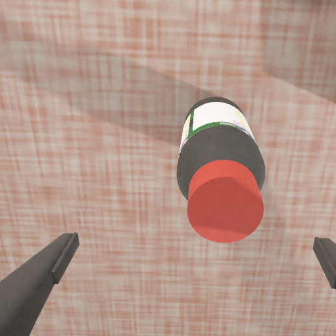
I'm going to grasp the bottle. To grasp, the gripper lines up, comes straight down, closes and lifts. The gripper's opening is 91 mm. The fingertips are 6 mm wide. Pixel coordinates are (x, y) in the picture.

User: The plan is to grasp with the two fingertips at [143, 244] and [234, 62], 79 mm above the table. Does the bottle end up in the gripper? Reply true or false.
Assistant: false
